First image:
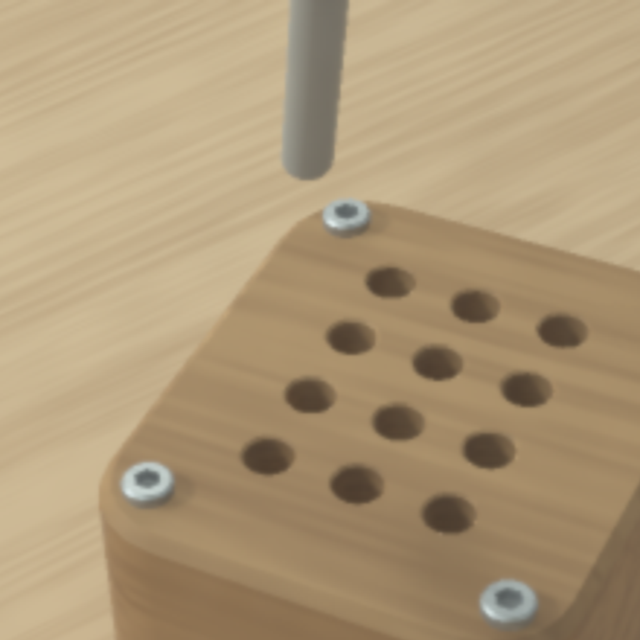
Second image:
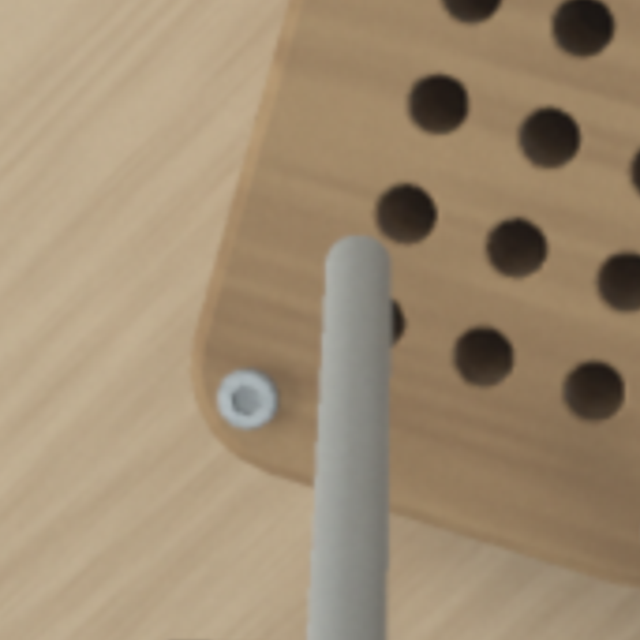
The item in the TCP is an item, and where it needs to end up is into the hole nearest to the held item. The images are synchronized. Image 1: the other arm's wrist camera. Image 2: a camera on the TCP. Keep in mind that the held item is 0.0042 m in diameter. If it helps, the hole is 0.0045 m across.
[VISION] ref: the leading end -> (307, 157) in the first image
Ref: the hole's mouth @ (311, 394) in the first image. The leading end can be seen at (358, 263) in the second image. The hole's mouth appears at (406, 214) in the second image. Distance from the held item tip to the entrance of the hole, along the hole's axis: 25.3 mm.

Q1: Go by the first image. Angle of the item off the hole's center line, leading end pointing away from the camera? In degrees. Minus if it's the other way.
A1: 21
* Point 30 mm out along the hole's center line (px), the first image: (306, 108)
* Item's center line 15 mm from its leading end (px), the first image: (316, 45)
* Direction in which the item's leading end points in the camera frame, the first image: [0.02, 0.32, 0.95]
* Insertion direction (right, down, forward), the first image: [0.07, 0.64, 0.76]
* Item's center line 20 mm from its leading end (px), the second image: (353, 427)
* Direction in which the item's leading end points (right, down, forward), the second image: [0.01, -0.46, 0.89]
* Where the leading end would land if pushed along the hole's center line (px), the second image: (406, 214)
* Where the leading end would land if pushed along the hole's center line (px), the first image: (311, 394)
